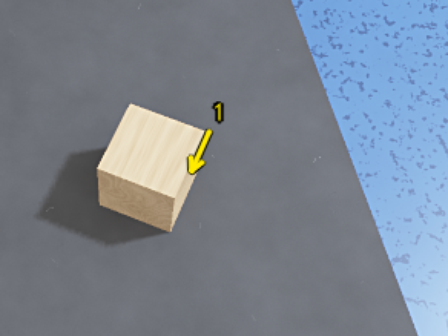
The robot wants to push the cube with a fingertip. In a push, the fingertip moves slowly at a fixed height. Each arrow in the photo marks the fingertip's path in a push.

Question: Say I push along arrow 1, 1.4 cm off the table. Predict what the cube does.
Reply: It slides, and turns clockwise by about 20° (seen from above).

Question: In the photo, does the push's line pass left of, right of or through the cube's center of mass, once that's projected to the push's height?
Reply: Right of it

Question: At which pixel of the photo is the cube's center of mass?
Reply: (150, 169)
